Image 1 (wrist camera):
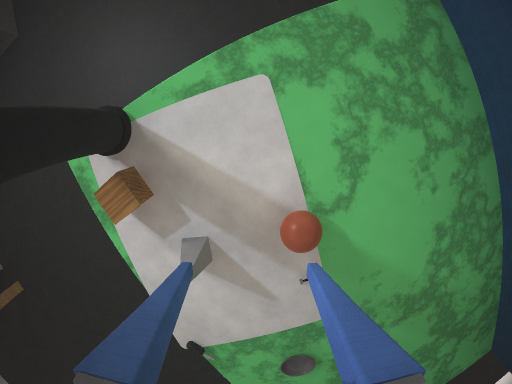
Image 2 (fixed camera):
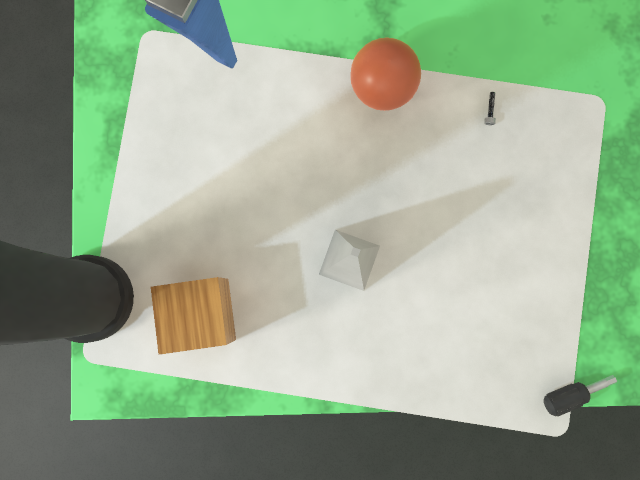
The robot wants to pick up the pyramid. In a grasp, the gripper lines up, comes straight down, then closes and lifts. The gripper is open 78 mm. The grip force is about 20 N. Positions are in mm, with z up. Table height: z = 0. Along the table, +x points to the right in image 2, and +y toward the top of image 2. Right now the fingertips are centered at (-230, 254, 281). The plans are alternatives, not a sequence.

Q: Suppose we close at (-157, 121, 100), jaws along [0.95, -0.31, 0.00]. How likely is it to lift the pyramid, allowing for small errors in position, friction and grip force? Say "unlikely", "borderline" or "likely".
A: borderline

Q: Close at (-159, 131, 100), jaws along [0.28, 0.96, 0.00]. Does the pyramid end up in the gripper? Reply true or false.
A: true

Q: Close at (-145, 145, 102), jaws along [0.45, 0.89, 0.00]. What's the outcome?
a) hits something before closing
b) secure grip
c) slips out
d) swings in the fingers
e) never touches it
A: a

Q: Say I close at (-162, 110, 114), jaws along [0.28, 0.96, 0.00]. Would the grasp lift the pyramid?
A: Yes
